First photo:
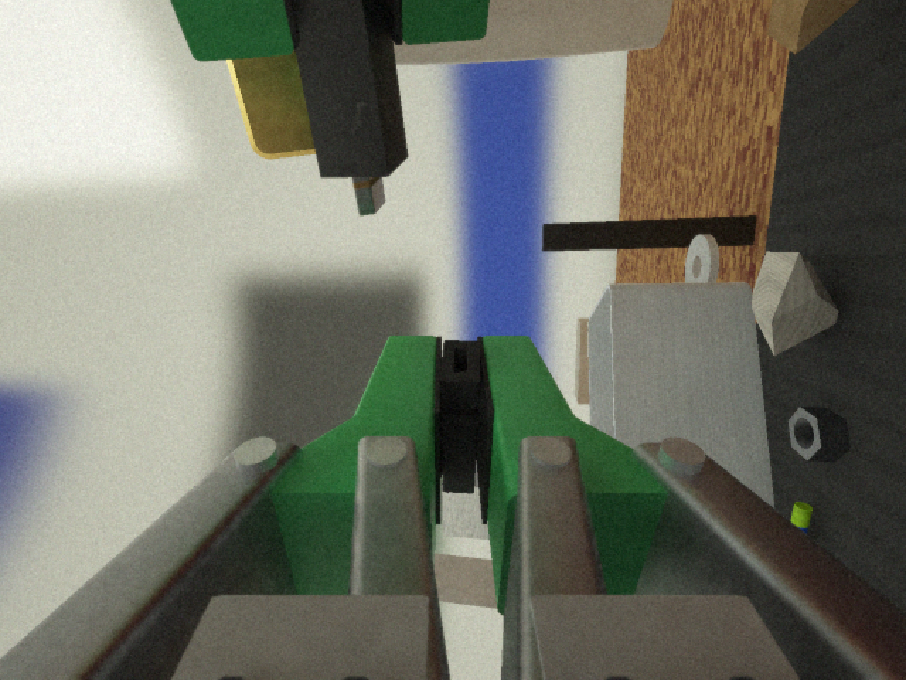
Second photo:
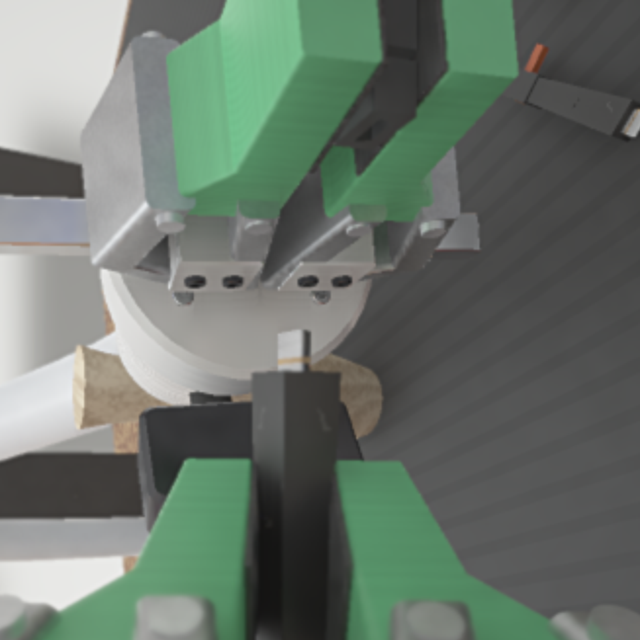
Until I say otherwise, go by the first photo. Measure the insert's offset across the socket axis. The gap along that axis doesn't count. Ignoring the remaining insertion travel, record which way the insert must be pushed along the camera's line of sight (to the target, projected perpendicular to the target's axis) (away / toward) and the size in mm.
Toward, 1 mm

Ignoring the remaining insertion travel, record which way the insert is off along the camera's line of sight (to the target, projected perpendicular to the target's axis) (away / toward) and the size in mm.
Away, 1 mm

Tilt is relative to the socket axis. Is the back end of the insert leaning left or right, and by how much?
Left, 3°

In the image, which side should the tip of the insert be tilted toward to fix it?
Left

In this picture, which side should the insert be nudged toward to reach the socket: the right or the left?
It should be nudged toward the right.
